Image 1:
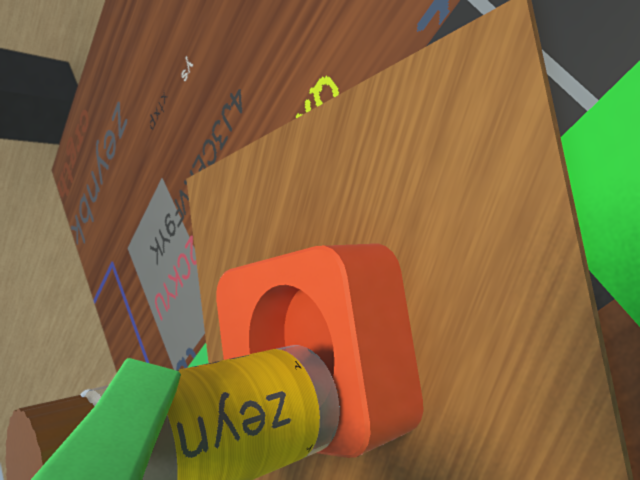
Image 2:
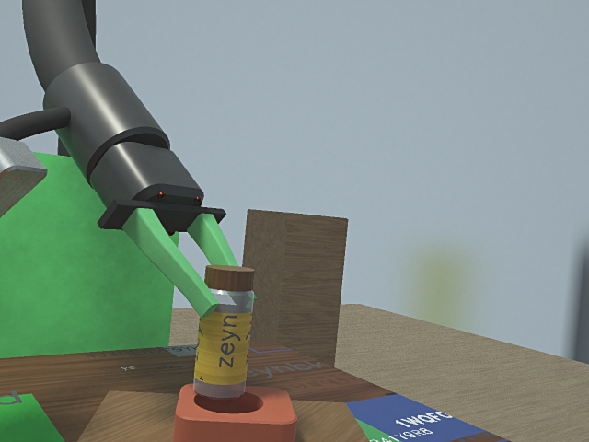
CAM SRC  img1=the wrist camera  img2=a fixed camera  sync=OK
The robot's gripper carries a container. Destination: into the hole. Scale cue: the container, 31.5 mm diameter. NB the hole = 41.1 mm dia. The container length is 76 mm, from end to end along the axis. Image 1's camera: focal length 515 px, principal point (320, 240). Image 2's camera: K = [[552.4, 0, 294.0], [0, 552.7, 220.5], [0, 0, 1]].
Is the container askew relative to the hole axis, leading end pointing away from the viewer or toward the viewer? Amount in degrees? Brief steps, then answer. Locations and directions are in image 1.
Leading end at (306, 396)
30 mm back along its center line: (222, 422)
If it were straight, that would be at (222, 422)
The difference has a component of 0.0 px away from the viewer
At about 2.02 px/mm, that's 0.0 / 2.02 = 0.0 mm
Its rear end leans asin(0.0 / 30) = 0° that way
So: 0°

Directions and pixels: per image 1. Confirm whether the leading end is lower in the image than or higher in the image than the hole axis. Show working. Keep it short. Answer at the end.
Leading end at (306, 396), hole at (287, 350)
Gap along the axis ≈ 0.2 mm
Pushed straight in, it lands at (306, 396)
Its miss has a component of 49.5 px toward the bottom of the picture
Scale that way ≈ 3.33 px/mm
Offset = 49.5 / 3.33 = 14.9 mm
So: lower

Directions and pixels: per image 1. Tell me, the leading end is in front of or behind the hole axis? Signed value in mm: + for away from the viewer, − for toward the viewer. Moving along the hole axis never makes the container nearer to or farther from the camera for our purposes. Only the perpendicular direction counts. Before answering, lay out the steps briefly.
Image 1: leading end at (306, 396), hole at (287, 350)
Image 2: leading end at (218, 392), hole at (228, 400)
Let g be the gap along the axis, d the offset away from image 1's camera, and s the offset downward in image 1
s ≈ 14.8 mm
In image 1 it looks -2.7 mm out along the axis: 0.78 g + 0.63 d - 0.04 s = -2.7
In image 2 it looks -6.6 mm across the axis (right is positive): 0.98 d - 0.2 s = -6.6
Solving: g = 0.3 mm, d = -3.7 mm
So: -3.7
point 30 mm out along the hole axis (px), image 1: (204, 368)
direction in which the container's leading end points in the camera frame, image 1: [0.72, -0.02, 0.70]
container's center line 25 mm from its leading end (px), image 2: (222, 351)
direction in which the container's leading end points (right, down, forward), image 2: [-0.09, 1.00, 0.01]
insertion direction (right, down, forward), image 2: [-0.09, 1.00, 0.01]
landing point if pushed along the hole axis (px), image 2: (218, 392)

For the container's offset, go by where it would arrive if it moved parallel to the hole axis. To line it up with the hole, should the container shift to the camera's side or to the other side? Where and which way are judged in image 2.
the camera's side
